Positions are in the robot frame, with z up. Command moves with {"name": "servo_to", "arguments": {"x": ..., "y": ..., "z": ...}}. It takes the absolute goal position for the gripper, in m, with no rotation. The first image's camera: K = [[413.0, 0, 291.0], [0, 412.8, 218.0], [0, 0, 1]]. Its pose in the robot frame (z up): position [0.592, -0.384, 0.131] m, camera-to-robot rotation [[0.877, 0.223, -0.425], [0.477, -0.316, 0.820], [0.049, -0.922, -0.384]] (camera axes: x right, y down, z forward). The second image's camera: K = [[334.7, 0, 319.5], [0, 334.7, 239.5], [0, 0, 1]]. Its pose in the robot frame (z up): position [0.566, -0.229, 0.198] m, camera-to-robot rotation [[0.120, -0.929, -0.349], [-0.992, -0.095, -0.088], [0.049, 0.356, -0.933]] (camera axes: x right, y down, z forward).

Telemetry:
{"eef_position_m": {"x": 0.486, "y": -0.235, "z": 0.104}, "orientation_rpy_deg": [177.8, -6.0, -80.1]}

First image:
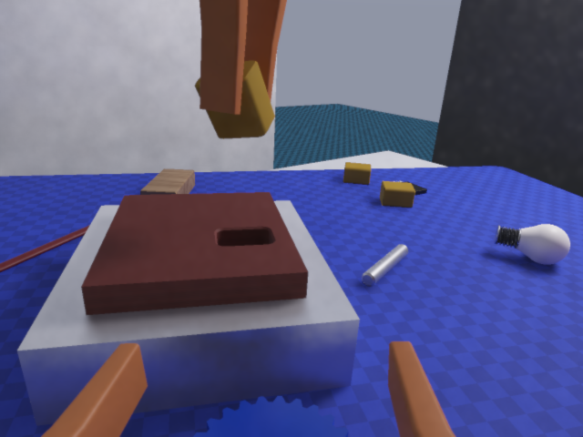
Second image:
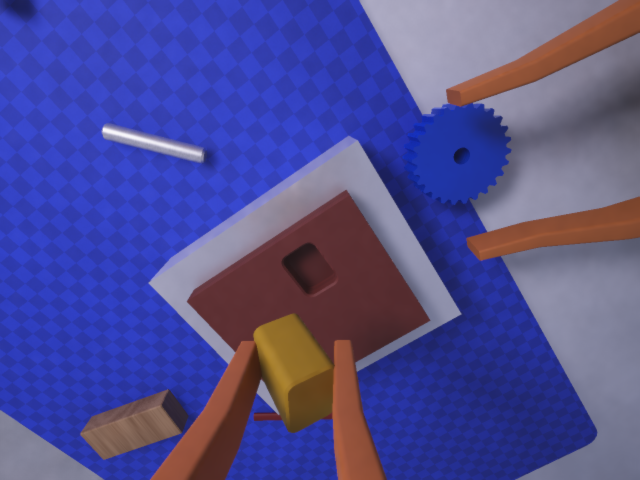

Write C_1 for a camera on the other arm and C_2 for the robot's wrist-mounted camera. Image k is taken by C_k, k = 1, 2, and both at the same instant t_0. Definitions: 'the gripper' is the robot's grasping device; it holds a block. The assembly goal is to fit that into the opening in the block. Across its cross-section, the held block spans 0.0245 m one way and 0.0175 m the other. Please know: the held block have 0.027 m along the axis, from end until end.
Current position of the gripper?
{"x": 0.486, "y": -0.235, "z": 0.104}
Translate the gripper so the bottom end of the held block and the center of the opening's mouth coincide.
{"name": "servo_to", "arguments": {"x": 0.493, "y": -0.247, "z": 0.057}}
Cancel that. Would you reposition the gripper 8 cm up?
{"name": "servo_to", "arguments": {"x": 0.486, "y": -0.235, "z": 0.184}}
